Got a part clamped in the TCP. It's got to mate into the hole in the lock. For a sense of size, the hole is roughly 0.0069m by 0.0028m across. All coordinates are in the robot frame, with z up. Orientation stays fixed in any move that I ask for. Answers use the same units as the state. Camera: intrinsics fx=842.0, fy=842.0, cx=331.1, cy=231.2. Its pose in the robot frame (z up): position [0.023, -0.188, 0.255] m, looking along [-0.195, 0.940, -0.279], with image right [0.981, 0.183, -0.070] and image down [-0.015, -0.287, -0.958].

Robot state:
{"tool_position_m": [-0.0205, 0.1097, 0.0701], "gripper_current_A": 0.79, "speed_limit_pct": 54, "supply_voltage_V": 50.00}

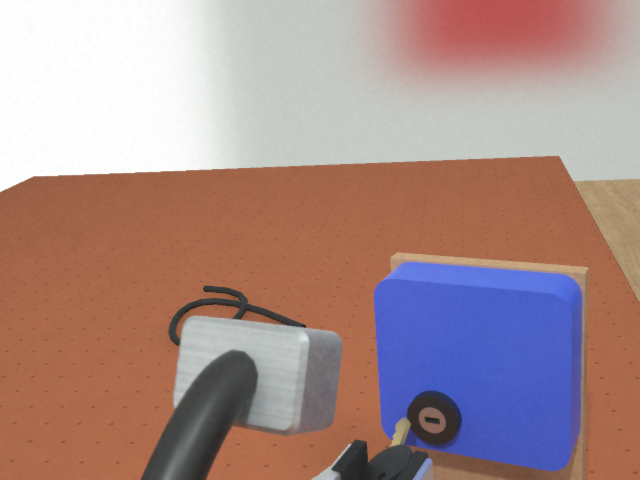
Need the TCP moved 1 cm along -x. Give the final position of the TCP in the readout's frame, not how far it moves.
[-0.0305, 0.1097, 0.0701]
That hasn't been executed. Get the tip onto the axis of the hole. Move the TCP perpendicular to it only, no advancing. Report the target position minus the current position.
[0.0096, -0.0026, -0.0022]
